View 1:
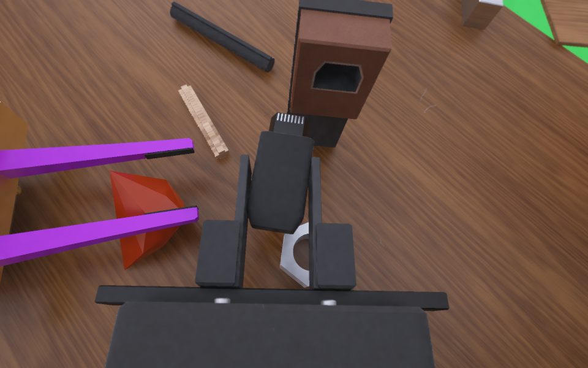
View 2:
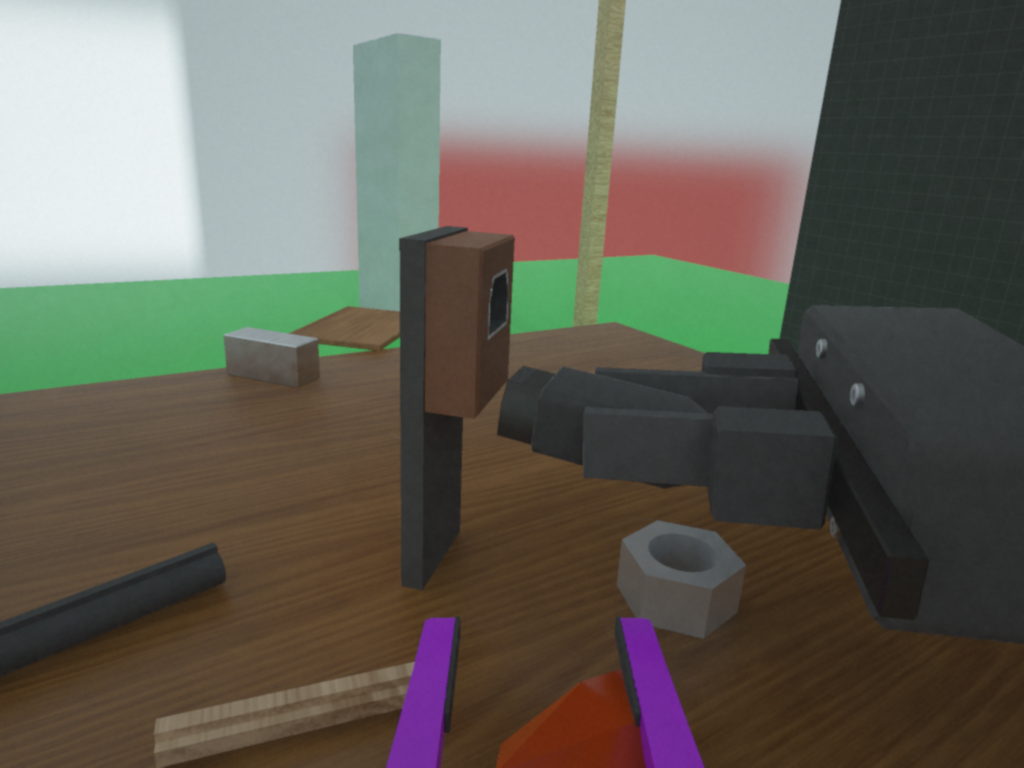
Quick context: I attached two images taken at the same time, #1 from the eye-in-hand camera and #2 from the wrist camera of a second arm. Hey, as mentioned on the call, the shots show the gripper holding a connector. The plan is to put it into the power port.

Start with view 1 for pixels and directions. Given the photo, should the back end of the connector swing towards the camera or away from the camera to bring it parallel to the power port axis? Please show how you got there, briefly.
Tip at (290, 121)
50 mm back along its center line: (272, 227)
If it were straight, that would be at (282, 226)
The difference has a component of 2.7 px away from the camera
At about 0.58 px/mm, that's 2.7 / 0.58 = 4.7 mm
Its back end leans asin(4.7 / 50) = 5° that way, so its tip points towards the camera
Answer: towards

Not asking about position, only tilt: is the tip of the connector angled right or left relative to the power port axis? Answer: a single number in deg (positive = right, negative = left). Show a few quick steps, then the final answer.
Tip at (290, 121)
50 mm back along its center line: (272, 227)
If it were straight, that would be at (282, 226)
The difference has a component of 10.1 px left
At about 2.39 px/mm, that's 10.1 / 2.39 = 4.2 mm
Its back end leans asin(4.2 / 50) = 5° that way, so its tip points right
Answer: 5

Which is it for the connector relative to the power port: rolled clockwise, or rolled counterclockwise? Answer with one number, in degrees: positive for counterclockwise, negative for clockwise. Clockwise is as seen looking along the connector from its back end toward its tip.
2

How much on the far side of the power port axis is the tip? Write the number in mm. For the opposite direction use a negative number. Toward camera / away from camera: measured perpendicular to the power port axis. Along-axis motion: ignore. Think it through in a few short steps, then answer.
View 1: tip at (290, 121), power port at (337, 77)
View 2: tip at (511, 397), power port at (498, 302)
Let g be the gap along the axis, d the offset away from view 1's camera, and s the offset to the right in view 1
s ≈ -19.8 mm
In view 1 it looks 18.7 mm out along the axis: 0.76 g + 0.64 d + 0.06 s = 18.7
In view 2 it looks 25.2 mm across the axis (down is positive): 0.95 d - 0.32 s = 25.2
Solving: g = 9.4 mm, d = 19.9 mm
Answer: 19.9
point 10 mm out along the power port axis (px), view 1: (337, 97)
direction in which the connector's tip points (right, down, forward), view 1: [0.15, -0.95, 0.27]
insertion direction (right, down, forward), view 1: [0.07, -0.93, 0.36]
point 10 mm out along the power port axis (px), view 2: (532, 305)
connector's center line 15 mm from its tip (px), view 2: (564, 411)
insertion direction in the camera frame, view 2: [-0.97, -0.12, 0.22]
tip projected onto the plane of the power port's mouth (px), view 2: (478, 393)
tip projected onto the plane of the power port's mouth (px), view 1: (291, 104)

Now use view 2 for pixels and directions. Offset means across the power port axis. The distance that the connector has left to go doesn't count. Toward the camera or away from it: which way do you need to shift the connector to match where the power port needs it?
Away

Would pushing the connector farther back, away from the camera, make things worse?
No

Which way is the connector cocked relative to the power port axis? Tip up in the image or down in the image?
up

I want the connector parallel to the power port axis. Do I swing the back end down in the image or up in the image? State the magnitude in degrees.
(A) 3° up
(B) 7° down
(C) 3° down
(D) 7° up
D
